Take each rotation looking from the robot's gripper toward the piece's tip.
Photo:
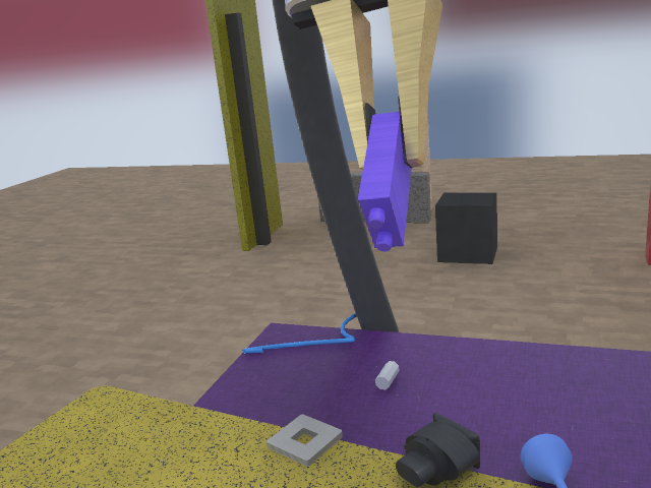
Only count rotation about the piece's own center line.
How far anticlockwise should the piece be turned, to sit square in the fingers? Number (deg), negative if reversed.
-4

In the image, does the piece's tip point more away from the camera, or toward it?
Toward

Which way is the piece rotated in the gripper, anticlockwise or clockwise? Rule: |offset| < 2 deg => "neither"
Anticlockwise
